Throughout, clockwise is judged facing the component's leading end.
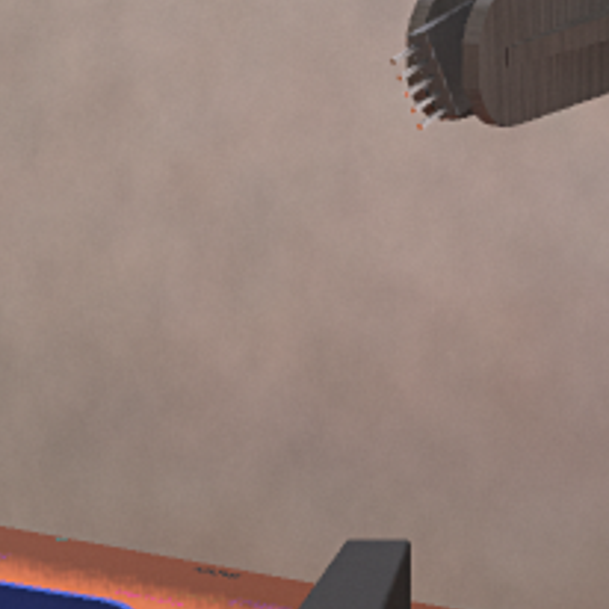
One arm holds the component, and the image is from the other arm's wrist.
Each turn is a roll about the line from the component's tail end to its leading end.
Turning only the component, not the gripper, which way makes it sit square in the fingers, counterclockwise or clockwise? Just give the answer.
clockwise

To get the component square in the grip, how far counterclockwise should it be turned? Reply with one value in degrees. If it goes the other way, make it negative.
-19
